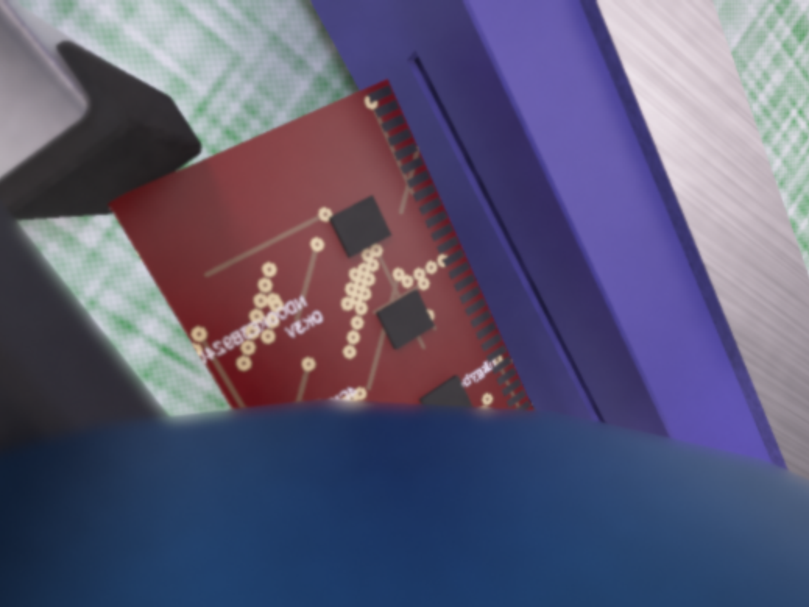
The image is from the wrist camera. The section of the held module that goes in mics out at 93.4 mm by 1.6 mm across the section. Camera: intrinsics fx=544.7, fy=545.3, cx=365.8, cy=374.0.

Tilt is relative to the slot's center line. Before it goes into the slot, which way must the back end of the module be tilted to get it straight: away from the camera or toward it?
The back end must be tilted 9° away from the camera.

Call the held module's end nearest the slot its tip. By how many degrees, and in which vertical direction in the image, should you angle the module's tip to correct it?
2° up

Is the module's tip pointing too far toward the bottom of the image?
Yes
